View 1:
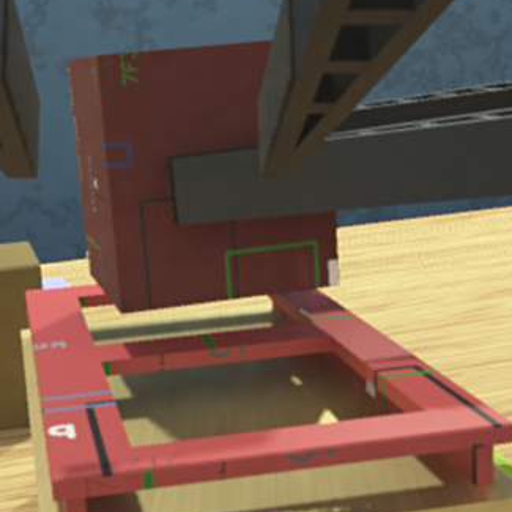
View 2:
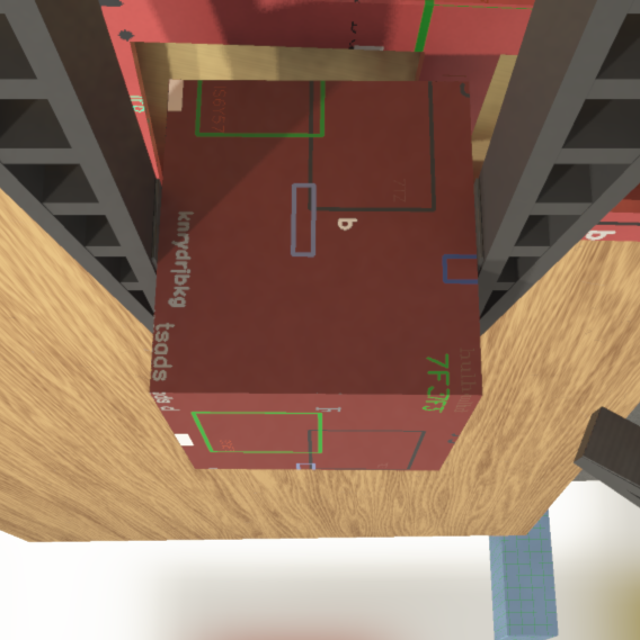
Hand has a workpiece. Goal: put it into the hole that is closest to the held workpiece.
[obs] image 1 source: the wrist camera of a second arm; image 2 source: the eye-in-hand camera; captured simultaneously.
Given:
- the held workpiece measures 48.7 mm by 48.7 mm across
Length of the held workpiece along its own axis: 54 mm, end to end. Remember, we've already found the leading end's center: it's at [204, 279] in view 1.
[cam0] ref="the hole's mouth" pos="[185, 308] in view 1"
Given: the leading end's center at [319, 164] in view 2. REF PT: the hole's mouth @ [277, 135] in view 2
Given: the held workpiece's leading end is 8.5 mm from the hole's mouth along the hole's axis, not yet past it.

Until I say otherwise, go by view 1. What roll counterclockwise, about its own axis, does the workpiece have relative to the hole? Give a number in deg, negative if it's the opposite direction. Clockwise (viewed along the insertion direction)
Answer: +3
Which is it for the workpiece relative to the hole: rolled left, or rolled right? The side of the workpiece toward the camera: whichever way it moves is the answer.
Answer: Right
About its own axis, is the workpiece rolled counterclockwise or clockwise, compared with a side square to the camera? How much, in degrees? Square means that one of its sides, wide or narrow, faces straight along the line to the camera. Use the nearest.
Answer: 13° counterclockwise
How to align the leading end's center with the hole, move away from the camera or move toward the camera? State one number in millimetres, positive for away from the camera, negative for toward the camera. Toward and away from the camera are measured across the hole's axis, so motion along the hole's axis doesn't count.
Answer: +7
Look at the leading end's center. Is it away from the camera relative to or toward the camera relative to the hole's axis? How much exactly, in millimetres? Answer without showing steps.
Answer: 7 mm toward
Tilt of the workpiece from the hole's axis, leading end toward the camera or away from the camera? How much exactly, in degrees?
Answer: 0°
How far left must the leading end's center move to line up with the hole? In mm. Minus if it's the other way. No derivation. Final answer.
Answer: +5
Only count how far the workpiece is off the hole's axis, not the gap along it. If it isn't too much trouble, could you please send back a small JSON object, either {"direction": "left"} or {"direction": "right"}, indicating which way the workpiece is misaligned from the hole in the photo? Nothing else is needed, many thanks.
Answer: {"direction": "right"}
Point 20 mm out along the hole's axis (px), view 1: [180, 228]
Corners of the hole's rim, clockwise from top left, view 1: [77, 296], [258, 278], [313, 321], [94, 345]
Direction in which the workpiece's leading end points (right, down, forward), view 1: [0.09, 0.98, 0.20]
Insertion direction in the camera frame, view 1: [0.07, 0.98, 0.21]
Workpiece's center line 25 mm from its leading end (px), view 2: [317, 285]
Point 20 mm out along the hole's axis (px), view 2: [276, 227]
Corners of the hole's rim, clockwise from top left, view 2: [129, 41], [425, 51], [388, 206], [164, 200]
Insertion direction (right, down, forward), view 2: [0.00, -0.96, 0.28]
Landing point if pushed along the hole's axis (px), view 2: [319, 125]
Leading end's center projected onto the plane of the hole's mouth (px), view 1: [206, 314]
